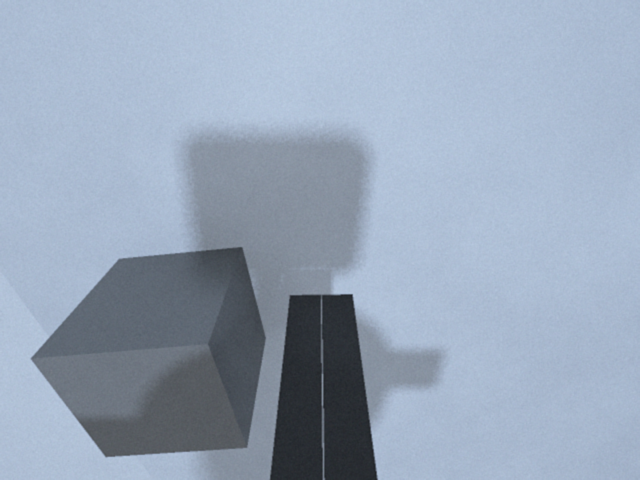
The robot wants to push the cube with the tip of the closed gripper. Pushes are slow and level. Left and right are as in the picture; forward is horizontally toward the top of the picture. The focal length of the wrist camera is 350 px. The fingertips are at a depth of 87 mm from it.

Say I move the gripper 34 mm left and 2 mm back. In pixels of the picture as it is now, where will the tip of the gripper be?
[186, 318]

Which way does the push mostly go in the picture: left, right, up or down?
left

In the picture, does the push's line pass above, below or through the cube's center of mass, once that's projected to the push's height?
Above it

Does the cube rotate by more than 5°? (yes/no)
yes
